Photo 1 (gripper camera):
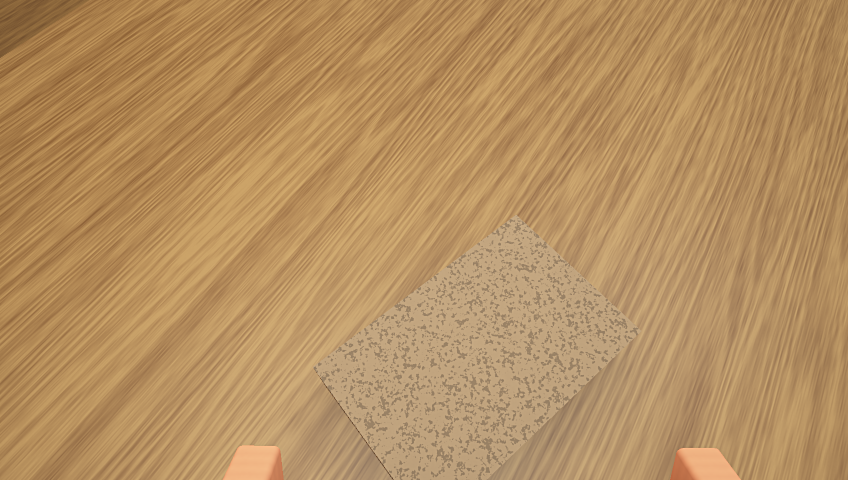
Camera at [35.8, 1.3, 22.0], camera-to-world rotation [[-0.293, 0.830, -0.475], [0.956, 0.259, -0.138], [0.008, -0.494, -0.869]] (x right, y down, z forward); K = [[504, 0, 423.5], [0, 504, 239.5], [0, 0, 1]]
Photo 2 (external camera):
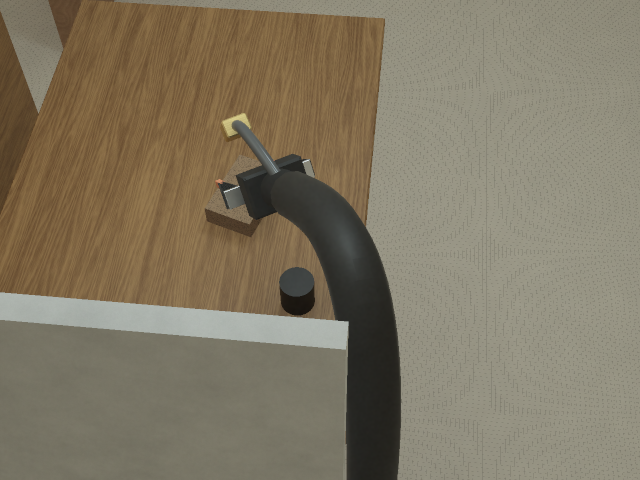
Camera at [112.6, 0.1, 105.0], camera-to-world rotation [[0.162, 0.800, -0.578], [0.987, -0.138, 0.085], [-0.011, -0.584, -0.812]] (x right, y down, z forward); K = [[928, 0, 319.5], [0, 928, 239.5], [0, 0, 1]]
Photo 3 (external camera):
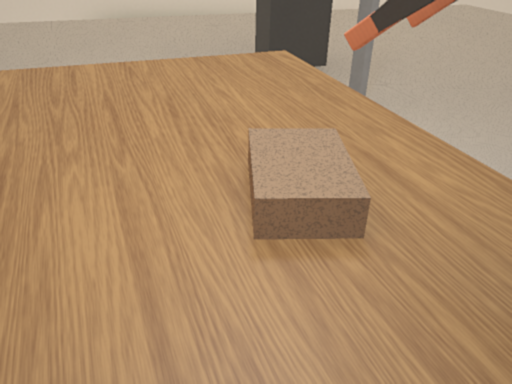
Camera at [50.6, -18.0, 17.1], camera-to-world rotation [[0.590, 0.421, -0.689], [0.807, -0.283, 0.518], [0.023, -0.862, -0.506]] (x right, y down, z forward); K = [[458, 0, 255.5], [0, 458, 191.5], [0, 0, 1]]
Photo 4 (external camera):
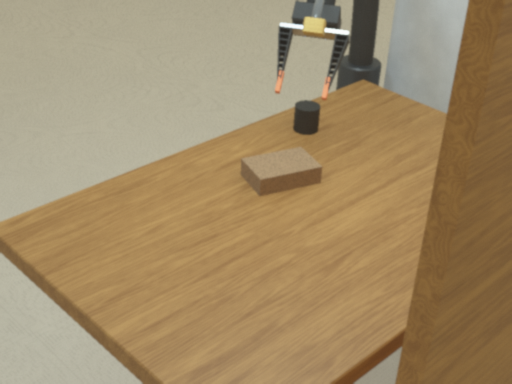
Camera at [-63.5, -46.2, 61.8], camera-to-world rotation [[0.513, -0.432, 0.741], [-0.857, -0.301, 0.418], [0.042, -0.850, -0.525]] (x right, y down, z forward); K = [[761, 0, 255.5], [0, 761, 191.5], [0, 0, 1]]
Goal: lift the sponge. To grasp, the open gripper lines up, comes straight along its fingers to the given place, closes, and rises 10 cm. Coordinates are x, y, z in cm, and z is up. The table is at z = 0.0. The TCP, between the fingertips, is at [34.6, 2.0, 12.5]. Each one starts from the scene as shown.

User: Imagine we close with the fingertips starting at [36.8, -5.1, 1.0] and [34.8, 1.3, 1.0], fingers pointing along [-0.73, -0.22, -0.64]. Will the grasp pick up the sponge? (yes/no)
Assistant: no

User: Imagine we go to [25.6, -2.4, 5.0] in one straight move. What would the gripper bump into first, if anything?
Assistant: Nothing

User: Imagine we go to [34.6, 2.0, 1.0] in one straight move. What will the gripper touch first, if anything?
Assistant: Nothing

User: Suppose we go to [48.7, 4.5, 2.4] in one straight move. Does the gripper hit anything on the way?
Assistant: Yes
